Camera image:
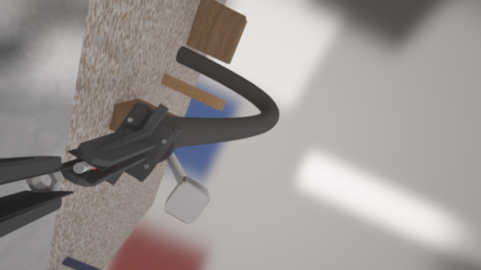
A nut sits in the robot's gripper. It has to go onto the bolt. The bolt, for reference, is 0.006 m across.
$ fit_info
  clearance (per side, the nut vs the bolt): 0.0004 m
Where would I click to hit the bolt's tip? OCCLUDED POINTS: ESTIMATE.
(79, 168)
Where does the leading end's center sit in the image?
(50, 178)
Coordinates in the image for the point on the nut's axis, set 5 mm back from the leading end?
(41, 180)
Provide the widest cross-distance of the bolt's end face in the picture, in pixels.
12 px
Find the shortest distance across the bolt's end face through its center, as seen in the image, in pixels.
10 px
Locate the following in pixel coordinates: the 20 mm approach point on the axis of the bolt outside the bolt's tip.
(55, 176)
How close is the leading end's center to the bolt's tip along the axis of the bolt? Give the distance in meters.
0.0233 m
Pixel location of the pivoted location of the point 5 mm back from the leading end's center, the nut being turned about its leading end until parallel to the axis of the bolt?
(41, 180)
